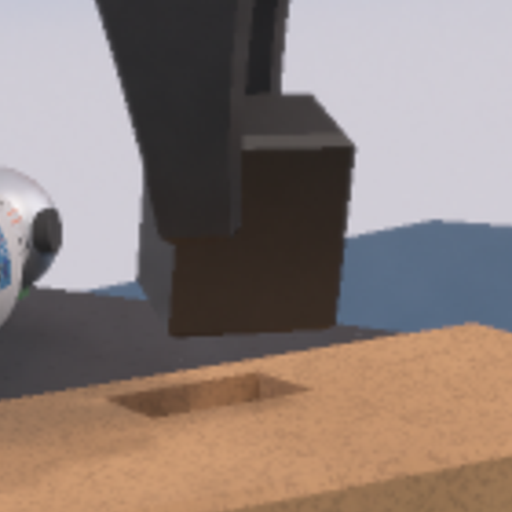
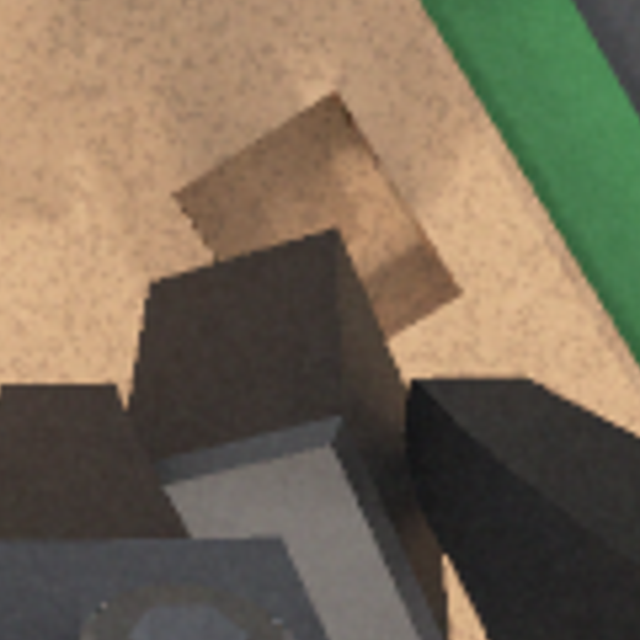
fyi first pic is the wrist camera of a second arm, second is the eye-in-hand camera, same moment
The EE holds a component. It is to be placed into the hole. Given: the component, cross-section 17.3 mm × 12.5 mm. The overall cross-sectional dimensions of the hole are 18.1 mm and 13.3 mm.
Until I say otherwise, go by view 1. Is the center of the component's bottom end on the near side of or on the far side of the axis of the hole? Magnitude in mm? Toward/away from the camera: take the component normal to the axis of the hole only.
near side, 5 mm

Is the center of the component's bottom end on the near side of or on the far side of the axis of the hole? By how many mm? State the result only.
near side, 5 mm

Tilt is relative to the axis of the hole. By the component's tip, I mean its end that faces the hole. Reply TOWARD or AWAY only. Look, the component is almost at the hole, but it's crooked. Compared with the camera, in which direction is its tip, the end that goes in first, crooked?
AWAY

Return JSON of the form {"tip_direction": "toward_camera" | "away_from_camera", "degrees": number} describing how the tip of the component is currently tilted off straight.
{"tip_direction": "away_from_camera", "degrees": 16}

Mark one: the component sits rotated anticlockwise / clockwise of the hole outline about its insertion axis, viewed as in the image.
clockwise

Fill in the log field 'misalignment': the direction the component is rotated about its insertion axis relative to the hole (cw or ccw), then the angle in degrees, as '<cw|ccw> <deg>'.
cw 9

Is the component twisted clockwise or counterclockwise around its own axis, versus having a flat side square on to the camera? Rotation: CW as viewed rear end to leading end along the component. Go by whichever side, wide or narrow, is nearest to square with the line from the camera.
counterclockwise

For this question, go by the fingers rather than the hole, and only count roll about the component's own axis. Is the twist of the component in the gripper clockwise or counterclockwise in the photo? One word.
counterclockwise

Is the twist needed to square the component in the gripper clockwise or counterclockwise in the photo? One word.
clockwise
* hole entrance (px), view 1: (207, 394)
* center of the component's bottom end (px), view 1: (234, 310)
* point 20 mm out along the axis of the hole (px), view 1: (191, 201)
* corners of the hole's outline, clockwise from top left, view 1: (102, 398), (258, 371), (314, 390), (152, 418)
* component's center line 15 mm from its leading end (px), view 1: (246, 171)
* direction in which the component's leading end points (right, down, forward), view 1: [-0.10, 0.86, 0.50]
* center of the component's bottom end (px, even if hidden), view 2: (290, 355)
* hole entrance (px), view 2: (319, 245)
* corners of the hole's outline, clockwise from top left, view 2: (170, 195), (336, 89), (463, 293), (303, 393)
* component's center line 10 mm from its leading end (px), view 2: (288, 452)
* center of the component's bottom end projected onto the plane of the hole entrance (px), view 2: (258, 301)
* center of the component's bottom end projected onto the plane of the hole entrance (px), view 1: (241, 401)

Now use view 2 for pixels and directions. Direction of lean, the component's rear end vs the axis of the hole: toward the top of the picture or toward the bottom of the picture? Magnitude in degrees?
down, 11°

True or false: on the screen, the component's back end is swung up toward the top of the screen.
False
